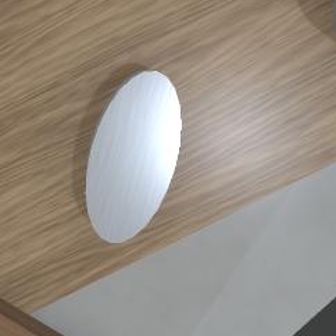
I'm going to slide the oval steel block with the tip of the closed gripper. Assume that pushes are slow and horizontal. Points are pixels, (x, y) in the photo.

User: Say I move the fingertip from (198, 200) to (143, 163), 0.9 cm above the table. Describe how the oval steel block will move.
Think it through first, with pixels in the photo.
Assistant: In the photo, it goes mostly left.
The center of mass is at (131, 156).
The push's line passes through the center of mass.
Pushing left, through the center of mass, slides it with almost no turn.
Answer: It slides along with almost no turn.
